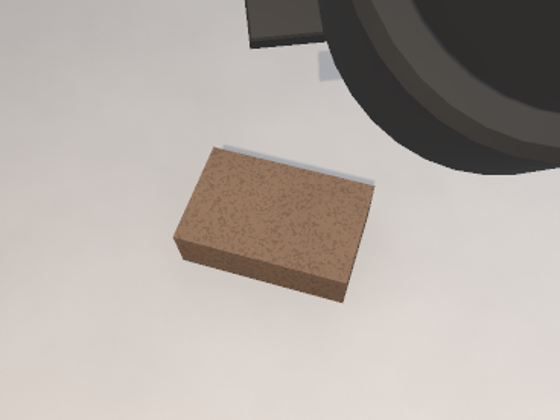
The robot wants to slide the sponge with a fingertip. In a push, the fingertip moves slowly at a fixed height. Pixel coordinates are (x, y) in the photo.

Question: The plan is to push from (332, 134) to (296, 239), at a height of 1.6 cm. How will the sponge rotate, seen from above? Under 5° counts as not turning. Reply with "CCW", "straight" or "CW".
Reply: CW

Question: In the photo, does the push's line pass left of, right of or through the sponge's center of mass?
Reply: Right of it

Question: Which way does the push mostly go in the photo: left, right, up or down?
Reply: down
